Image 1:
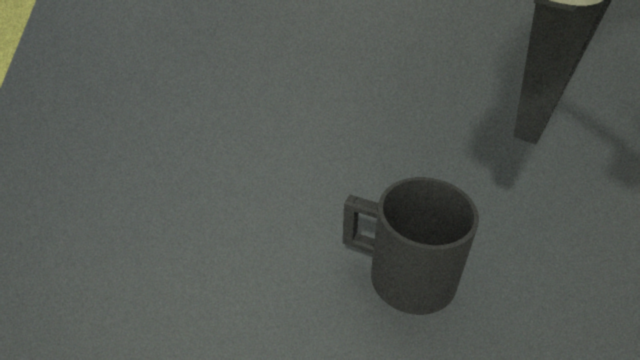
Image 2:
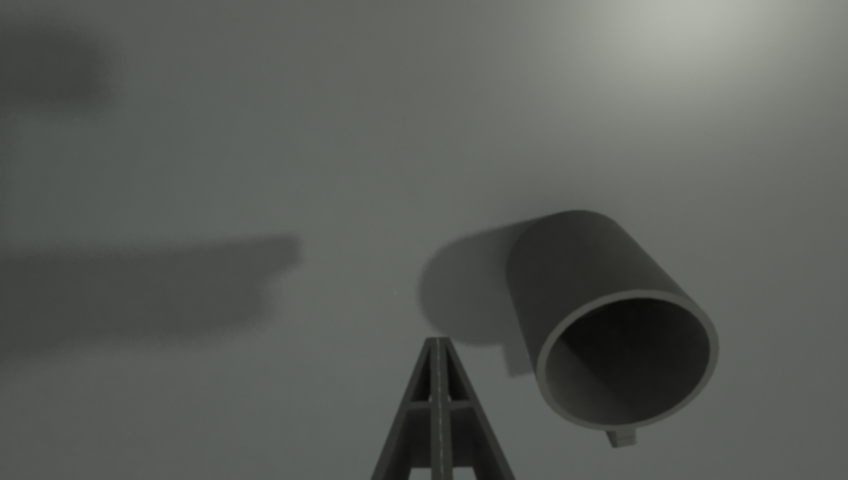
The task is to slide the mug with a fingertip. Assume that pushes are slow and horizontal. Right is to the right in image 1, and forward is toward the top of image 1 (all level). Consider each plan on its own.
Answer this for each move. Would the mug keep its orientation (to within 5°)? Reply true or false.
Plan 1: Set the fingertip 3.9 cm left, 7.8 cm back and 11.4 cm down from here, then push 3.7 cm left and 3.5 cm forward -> true
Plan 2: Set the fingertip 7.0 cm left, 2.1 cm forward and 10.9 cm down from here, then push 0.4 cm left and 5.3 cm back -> false
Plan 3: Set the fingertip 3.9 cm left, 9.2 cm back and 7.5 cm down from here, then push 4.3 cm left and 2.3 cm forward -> false
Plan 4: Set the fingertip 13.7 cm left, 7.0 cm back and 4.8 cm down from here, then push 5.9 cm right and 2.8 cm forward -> false
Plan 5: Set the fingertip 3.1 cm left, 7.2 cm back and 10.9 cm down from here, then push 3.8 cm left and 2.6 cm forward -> true
